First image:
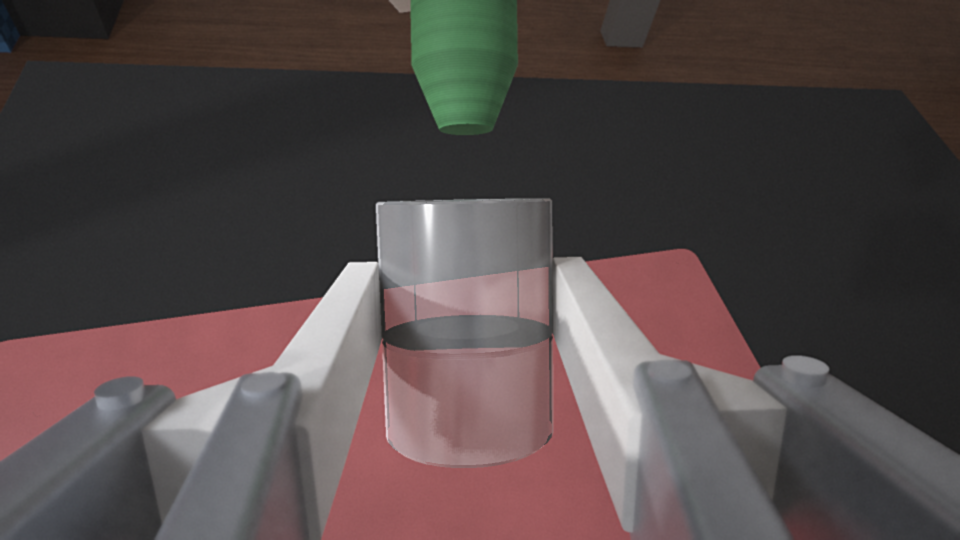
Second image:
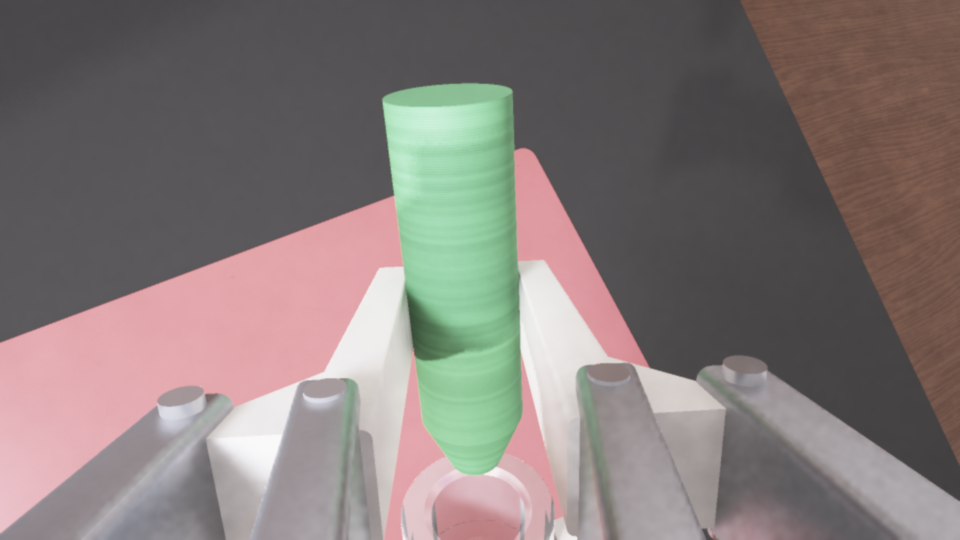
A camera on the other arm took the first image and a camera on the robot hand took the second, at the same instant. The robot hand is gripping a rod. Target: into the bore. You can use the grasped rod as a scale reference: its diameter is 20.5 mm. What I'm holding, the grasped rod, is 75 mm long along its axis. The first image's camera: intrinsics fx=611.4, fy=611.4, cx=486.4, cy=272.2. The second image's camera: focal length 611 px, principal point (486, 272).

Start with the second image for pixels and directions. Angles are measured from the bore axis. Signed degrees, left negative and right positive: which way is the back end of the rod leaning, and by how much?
-2°
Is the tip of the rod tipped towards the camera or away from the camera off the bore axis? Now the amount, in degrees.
towards, 6 deg
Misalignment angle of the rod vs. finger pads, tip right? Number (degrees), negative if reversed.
+1
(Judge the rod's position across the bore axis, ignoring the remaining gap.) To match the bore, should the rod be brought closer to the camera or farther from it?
Closer
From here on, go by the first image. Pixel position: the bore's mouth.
(464, 200)
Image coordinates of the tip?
(466, 129)
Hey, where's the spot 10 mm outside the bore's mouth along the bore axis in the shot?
(462, 147)
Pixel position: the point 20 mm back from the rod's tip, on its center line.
(464, 25)
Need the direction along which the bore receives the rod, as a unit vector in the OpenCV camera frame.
[0.02, 0.99, 0.13]
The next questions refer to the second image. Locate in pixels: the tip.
(476, 457)
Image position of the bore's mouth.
(477, 507)
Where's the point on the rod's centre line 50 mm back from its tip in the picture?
(458, 238)
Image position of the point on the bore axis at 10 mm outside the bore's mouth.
(476, 476)
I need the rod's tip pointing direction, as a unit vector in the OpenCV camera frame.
[0.05, 0.90, 0.43]
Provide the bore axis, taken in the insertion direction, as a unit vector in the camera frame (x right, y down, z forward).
[0.02, 0.85, 0.52]
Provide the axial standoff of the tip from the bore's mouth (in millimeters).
13.6 mm
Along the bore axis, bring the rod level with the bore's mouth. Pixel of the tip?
(477, 499)
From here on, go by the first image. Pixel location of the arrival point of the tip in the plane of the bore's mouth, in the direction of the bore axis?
(467, 200)
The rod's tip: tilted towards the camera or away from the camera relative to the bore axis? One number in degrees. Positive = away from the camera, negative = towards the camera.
-6
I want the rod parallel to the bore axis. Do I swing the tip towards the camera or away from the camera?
away
